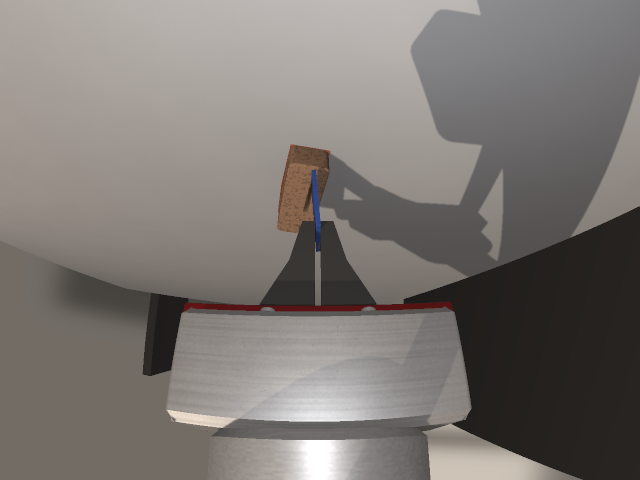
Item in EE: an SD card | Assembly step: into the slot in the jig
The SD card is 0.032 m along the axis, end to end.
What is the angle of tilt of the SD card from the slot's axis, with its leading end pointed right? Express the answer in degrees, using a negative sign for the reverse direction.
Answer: -3.8

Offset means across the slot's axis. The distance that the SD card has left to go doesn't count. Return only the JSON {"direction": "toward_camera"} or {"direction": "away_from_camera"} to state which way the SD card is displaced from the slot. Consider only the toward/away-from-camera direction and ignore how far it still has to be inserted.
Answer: {"direction": "toward_camera"}

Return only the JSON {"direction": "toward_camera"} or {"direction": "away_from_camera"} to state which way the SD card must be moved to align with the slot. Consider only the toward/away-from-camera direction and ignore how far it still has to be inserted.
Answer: {"direction": "away_from_camera"}

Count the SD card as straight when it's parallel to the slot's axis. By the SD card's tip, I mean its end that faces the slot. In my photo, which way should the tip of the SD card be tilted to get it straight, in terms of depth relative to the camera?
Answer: Away from the camera

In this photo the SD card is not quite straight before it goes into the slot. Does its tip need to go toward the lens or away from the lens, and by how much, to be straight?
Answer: Away from the lens, 9.1°

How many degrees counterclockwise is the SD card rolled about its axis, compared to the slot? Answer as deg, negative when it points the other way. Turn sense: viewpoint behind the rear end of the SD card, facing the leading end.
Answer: 12.3
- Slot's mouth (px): [309, 196]
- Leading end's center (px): [313, 185]
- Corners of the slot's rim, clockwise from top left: [311, 179], [316, 180], [307, 212], [303, 211]
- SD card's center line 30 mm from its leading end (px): [317, 236]
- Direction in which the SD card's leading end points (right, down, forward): [-0.07, -0.87, 0.49]
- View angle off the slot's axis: 43.8 degrees
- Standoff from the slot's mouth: 4.0 mm
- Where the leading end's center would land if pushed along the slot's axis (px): [313, 180]
